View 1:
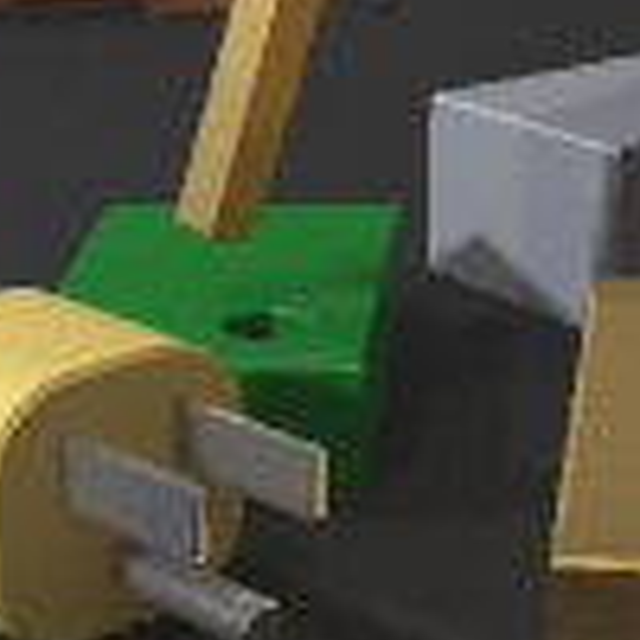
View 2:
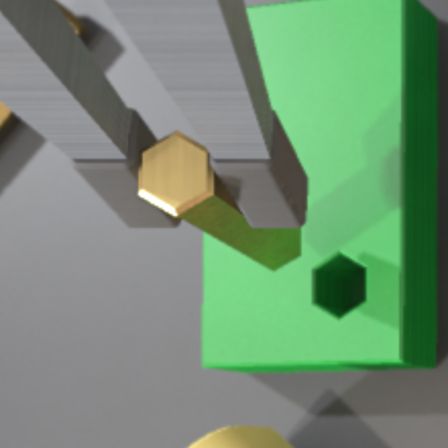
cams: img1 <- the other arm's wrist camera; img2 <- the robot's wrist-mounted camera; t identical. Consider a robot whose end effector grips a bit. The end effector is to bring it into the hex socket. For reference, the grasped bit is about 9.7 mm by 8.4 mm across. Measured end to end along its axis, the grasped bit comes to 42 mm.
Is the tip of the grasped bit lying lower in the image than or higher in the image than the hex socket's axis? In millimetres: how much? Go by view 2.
higher, 3 mm

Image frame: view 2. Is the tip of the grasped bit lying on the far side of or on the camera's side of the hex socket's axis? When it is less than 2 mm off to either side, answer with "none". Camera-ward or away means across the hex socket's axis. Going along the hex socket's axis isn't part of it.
far side

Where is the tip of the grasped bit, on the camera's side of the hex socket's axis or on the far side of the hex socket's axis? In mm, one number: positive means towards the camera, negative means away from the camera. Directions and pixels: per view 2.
-8

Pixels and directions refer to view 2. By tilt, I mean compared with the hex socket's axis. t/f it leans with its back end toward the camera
true

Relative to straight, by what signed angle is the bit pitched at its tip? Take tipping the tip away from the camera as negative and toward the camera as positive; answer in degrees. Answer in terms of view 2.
-16°
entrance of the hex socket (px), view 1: (267, 324)
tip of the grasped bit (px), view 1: (215, 227)
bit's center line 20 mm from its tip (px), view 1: (265, 49)
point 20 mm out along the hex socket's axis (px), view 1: (265, 139)
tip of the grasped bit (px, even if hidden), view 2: (274, 240)
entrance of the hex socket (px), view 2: (339, 285)
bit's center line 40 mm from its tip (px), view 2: (181, 176)
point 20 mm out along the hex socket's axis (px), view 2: (270, 263)
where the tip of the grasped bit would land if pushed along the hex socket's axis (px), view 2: (304, 251)
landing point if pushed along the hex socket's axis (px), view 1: (216, 306)
